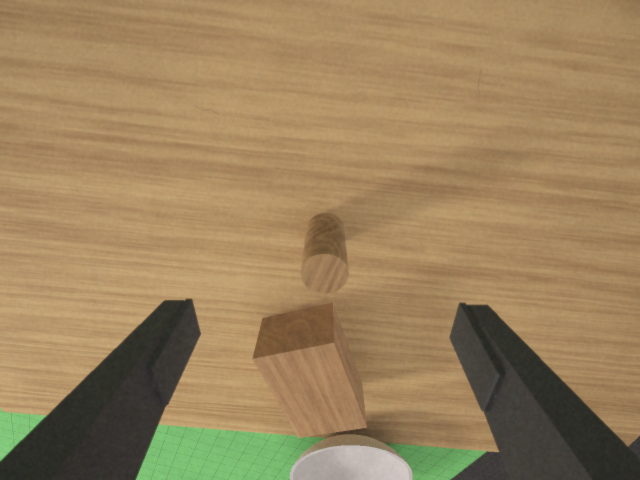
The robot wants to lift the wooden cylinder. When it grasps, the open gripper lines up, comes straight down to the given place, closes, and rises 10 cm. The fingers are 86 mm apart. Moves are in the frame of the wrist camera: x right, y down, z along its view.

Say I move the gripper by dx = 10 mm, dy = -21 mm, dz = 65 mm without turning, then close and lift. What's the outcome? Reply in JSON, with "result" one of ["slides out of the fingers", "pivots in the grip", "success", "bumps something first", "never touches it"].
{"result": "success"}

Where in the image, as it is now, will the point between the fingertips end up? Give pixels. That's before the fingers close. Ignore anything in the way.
[341, 249]

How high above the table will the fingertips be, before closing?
25 mm
